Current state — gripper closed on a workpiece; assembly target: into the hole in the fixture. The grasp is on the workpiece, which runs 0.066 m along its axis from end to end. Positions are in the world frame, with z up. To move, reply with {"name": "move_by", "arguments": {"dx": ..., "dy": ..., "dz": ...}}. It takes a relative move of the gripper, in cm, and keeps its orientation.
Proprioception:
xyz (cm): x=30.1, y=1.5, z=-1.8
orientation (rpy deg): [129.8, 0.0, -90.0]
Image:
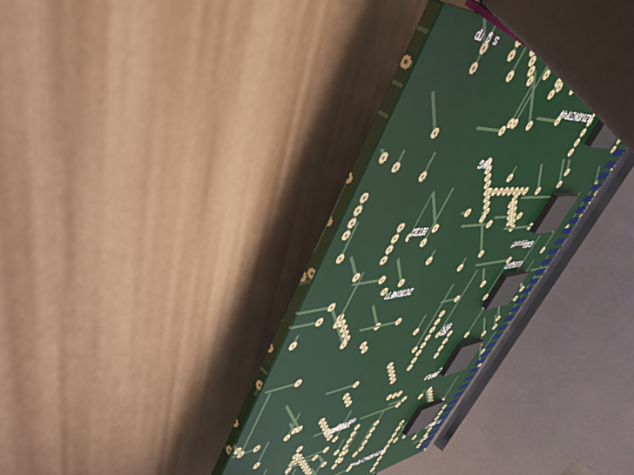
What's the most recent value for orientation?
[129.8, 0.0, -90.0]
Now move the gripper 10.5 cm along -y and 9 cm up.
{"name": "move_by", "arguments": {"dx": 0.0, "dy": -10.5, "dz": 9.0}}
